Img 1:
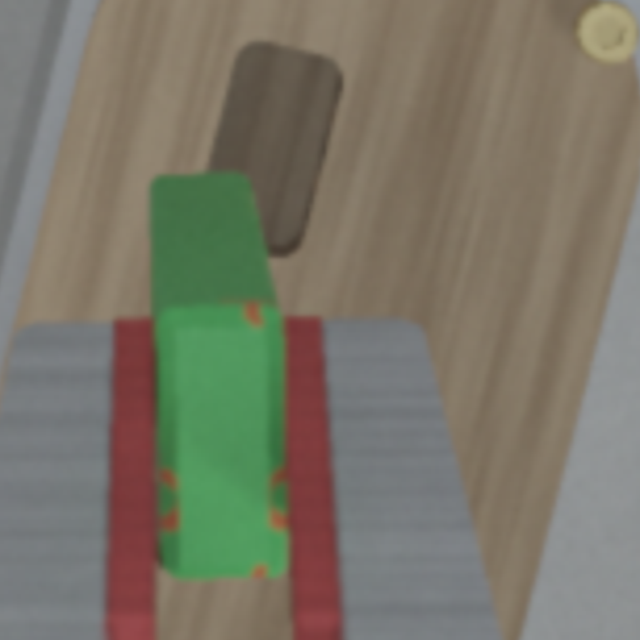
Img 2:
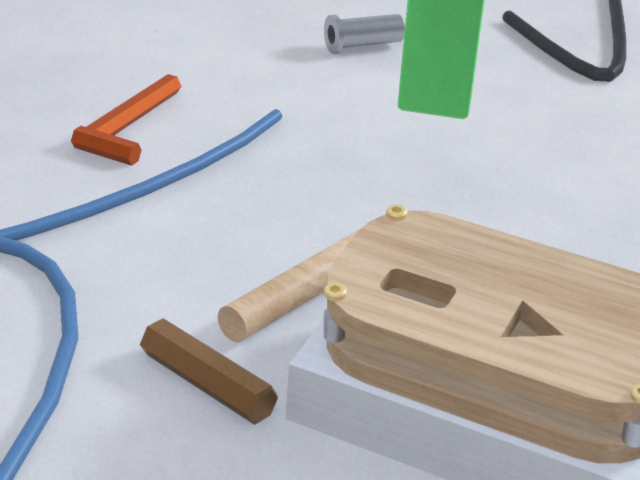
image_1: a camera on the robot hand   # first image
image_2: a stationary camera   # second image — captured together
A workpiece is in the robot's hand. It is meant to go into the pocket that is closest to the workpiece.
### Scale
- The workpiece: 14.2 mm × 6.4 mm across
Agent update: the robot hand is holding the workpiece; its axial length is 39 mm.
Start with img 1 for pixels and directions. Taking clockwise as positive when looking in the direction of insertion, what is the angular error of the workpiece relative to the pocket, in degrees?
-15°
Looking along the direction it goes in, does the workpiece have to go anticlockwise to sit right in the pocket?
No
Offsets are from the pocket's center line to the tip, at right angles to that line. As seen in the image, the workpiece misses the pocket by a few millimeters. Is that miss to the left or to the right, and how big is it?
To the left, 5.3 mm
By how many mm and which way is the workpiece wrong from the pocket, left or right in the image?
5.3 mm left
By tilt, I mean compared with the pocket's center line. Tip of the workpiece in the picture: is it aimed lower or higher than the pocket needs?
higher
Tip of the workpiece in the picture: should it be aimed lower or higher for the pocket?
lower
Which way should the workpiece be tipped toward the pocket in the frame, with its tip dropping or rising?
dropping
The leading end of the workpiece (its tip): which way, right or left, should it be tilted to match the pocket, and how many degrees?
Right, 2°
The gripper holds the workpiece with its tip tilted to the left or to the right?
The tip is tilted to the left.
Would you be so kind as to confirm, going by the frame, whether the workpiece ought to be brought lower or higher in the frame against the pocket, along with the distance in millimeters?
Higher, 1.2 mm
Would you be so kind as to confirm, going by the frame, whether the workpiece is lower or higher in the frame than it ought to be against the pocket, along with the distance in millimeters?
Lower, 1.2 mm
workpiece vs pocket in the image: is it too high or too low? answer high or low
low
